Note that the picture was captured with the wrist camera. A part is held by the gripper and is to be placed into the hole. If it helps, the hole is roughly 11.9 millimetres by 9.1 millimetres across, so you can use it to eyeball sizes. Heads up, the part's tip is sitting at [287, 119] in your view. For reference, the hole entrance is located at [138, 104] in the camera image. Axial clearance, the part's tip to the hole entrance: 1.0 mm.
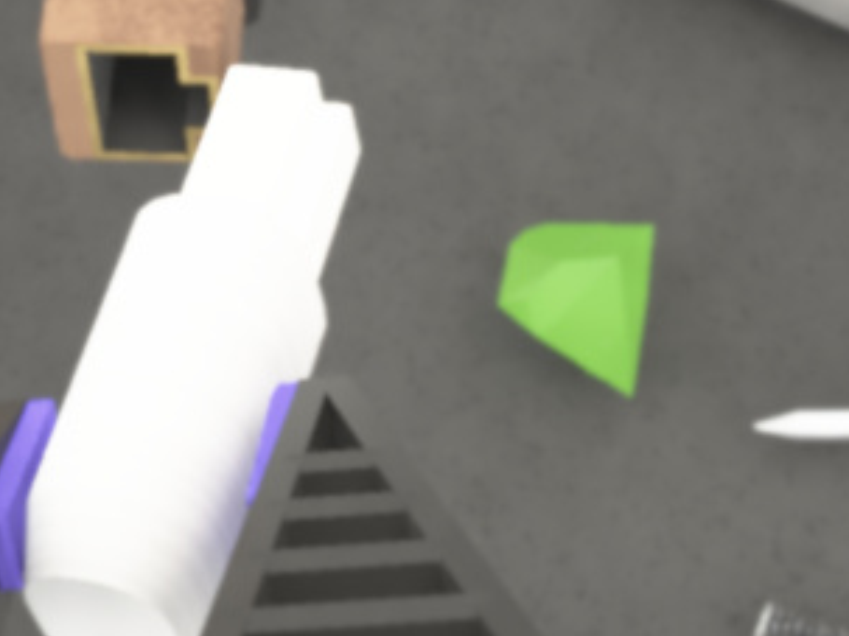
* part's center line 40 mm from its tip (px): [131, 557]
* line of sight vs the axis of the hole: 49°
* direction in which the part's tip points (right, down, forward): [0.23, -0.83, 0.51]
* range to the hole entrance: 16.8 cm
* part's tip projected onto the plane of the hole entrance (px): [287, 110]
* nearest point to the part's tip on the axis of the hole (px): [137, 113]
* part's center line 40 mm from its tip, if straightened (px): [259, 570]

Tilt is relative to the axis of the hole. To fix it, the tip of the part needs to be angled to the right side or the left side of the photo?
It needs to be angled to the left side.

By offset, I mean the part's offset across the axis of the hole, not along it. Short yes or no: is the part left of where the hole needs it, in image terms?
No

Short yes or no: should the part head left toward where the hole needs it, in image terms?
Yes

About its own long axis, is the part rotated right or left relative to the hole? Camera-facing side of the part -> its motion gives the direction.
left

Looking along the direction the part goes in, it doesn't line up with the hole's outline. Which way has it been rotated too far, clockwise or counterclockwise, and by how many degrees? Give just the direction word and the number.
counterclockwise 9

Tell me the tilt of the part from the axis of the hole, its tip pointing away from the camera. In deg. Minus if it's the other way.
-2

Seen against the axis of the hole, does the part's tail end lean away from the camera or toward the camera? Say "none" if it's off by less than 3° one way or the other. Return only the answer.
none
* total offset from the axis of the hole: 11.6 mm
